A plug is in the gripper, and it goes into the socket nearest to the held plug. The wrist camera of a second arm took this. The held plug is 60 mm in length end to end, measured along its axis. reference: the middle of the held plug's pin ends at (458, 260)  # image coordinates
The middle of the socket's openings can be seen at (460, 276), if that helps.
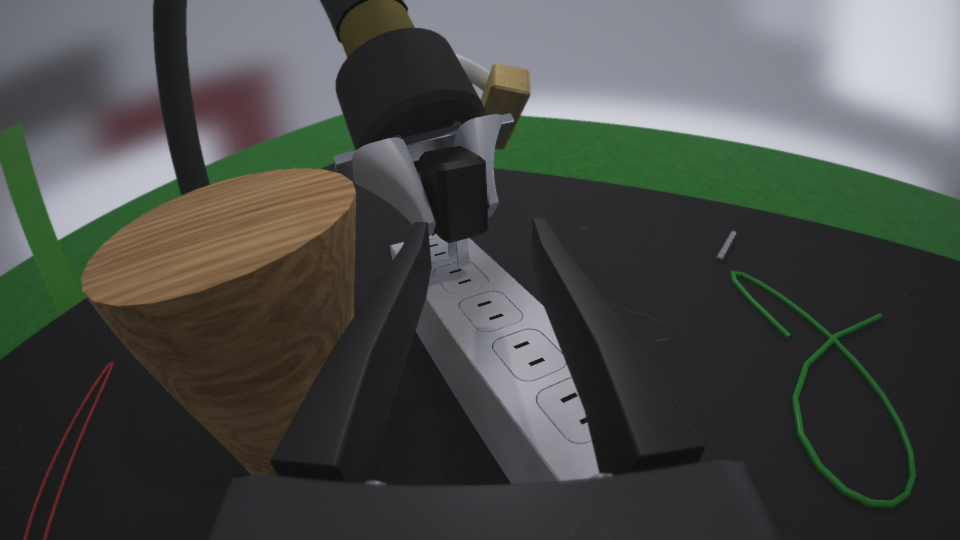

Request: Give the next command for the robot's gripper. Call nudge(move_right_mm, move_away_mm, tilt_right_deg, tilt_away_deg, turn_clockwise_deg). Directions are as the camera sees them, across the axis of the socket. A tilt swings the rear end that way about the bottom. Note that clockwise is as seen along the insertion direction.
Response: nudge(0.0, 0.0, 0, 0, 0)
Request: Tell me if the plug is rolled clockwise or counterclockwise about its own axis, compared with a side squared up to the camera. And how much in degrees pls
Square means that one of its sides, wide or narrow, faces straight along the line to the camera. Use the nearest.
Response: counterclockwise, 21°
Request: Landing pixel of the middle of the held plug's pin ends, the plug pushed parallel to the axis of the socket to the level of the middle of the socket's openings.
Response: (460, 276)
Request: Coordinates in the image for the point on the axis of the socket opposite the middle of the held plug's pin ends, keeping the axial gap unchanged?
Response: (458, 260)
